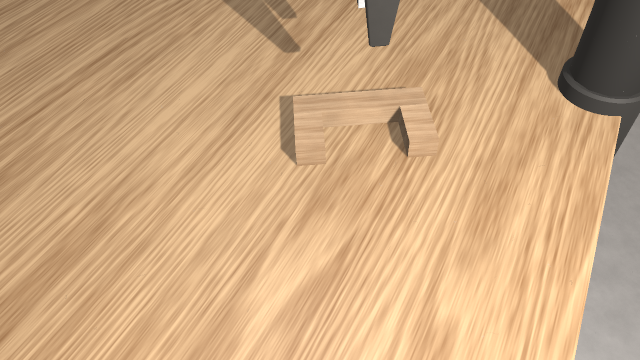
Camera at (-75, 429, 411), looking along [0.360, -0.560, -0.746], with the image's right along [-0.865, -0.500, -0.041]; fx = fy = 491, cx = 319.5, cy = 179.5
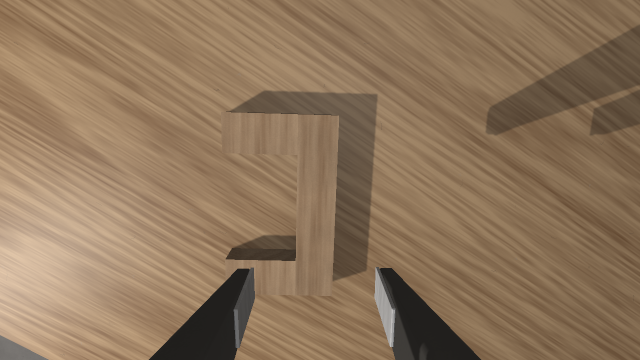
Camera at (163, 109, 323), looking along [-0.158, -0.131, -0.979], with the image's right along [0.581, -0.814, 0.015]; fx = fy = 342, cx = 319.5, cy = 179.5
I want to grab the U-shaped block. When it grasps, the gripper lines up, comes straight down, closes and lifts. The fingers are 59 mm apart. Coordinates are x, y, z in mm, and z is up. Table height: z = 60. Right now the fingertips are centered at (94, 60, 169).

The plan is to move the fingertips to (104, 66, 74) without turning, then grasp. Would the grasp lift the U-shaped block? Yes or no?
Yes

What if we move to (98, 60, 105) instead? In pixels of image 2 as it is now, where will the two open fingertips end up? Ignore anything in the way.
(273, 231) and (361, 231)

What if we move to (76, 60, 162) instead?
(236, 303) and (350, 302)

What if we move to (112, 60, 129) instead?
(282, 227) and (381, 227)

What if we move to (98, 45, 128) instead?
(290, 257) and (386, 256)

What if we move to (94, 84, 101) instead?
(241, 213) and (329, 213)

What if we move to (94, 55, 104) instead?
(277, 239) and (364, 238)

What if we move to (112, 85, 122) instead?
(249, 201) and (347, 201)
